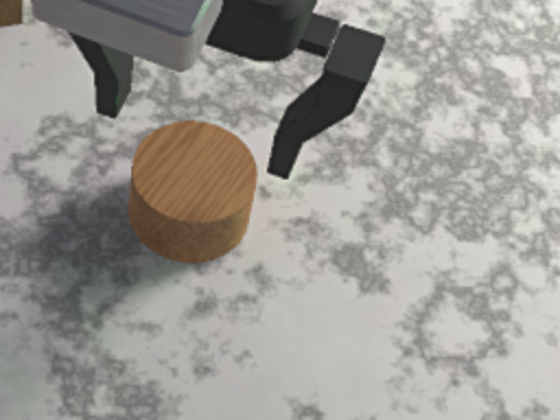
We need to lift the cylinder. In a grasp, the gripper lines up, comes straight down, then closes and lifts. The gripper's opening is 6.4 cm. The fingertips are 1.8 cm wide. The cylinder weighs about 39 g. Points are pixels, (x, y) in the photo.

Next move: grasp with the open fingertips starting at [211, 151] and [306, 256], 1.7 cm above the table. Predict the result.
A finger hits the cylinder on the way in.
